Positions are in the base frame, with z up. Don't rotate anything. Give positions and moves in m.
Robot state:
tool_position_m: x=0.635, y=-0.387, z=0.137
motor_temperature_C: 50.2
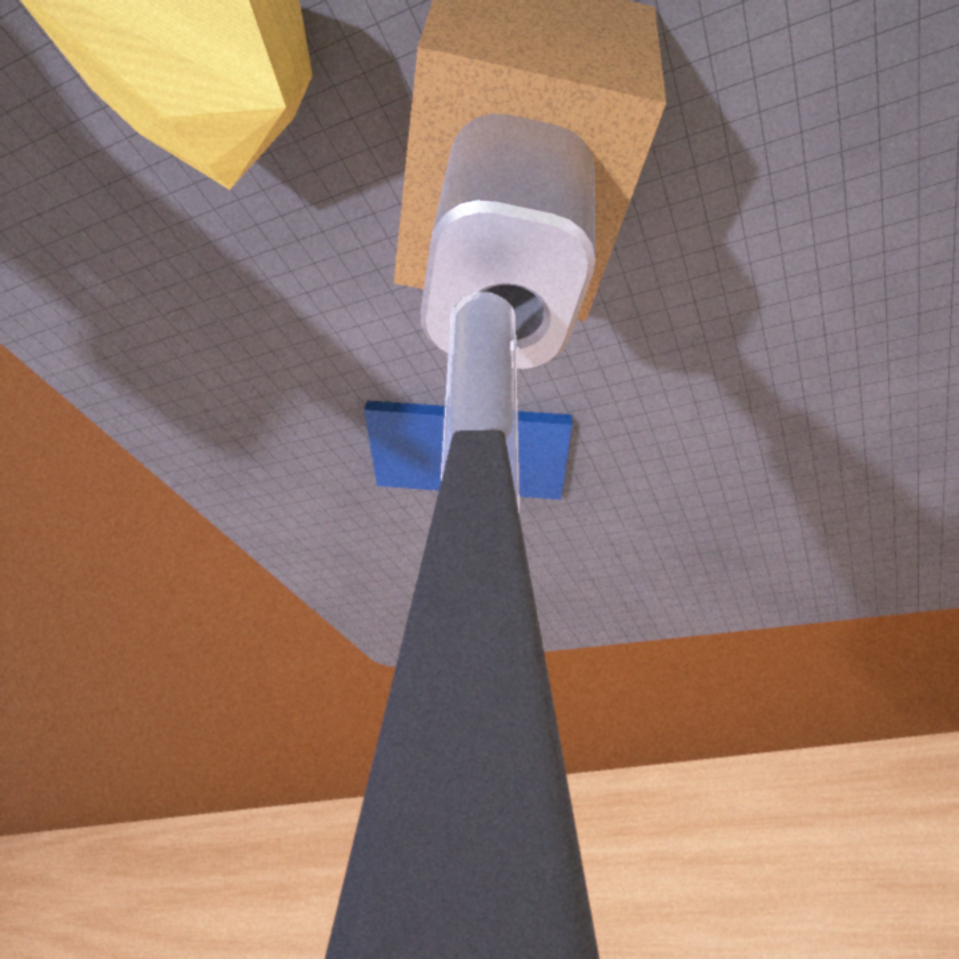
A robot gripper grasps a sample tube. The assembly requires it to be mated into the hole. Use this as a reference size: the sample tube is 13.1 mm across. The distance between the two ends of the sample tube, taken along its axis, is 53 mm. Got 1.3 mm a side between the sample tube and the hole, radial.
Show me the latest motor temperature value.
50.2 C
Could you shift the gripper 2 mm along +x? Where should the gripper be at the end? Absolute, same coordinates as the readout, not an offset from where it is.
x=0.637, y=-0.387, z=0.137
